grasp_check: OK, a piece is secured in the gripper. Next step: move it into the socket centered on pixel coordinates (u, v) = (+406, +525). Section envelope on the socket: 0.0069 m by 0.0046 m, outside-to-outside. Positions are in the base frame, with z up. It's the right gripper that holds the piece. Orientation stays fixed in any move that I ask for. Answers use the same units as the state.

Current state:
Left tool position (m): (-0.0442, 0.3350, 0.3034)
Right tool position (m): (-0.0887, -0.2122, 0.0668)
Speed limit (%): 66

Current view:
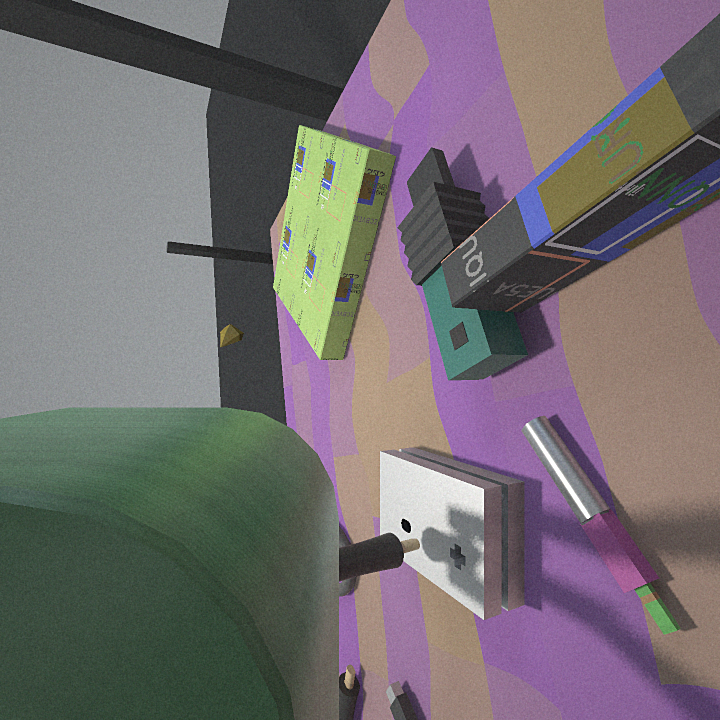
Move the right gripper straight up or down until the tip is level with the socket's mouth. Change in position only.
(0.0000, 0.0000, -0.0036)

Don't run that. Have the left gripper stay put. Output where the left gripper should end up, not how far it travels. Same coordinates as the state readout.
(-0.0442, 0.3350, 0.3034)
